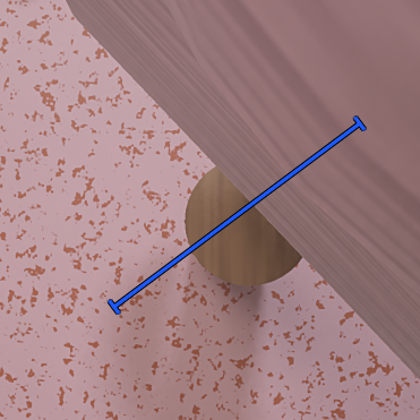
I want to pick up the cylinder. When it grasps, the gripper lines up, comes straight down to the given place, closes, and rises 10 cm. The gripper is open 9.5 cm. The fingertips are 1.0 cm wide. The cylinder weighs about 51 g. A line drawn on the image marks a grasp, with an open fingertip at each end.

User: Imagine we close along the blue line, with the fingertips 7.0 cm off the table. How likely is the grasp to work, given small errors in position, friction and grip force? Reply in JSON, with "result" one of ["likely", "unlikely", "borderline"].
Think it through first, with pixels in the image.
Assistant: Open fingertips: (114, 306) and (359, 123)
Way in: clear.
The fingers overlap it by 2.6 cm from their tips.
Width at the pads: 3.3 cm
Once gripped, the pads press on it head-on.
Weight: about 51 g
Center of mass: (236, 232), 0.4 cm horizontally from the middle of where it's gripped
The pads can hold that.
Answer: {"result": "likely"}
